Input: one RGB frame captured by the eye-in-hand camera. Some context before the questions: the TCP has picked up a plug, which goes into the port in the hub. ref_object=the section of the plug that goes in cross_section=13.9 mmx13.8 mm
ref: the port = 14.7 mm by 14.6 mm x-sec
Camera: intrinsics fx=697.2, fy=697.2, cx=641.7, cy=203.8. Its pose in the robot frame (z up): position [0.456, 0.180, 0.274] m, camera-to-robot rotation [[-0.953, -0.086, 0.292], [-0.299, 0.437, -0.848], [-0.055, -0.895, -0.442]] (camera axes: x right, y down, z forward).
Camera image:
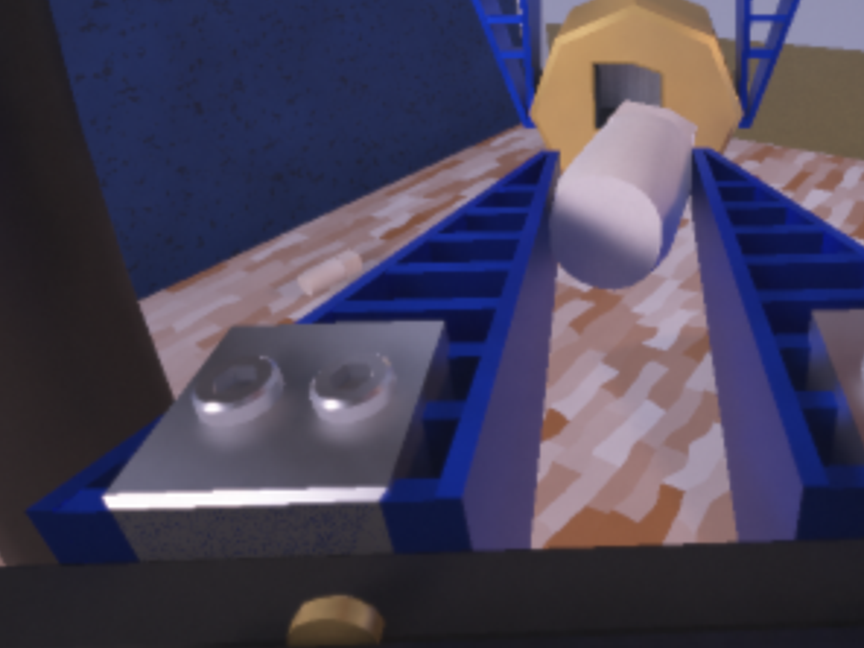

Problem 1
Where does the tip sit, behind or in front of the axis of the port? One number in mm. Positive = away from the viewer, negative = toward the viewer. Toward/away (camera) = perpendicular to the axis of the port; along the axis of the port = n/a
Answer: -0.6
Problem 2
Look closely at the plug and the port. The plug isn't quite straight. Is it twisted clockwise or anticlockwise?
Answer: clockwise
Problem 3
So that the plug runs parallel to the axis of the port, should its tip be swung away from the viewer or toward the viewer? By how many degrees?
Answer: 5 deg toward
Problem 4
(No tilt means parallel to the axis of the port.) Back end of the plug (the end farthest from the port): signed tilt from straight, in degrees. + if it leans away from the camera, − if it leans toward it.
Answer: -5°
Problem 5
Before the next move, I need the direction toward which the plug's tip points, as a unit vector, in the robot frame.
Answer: [0.12, -0.99, -0.08]
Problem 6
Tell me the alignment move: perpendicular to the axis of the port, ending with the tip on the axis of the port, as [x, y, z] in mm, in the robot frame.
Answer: [6.2, 1.8, 0.2]
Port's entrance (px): (627, 97)
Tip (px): (656, 143)
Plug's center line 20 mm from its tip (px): (635, 180)
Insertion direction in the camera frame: [0.02, -0.46, 0.89]
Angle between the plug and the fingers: 14 deg
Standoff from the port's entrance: 26.7 mm
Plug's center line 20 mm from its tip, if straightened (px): (655, 191)
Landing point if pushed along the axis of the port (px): (657, 96)
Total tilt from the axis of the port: 11 deg
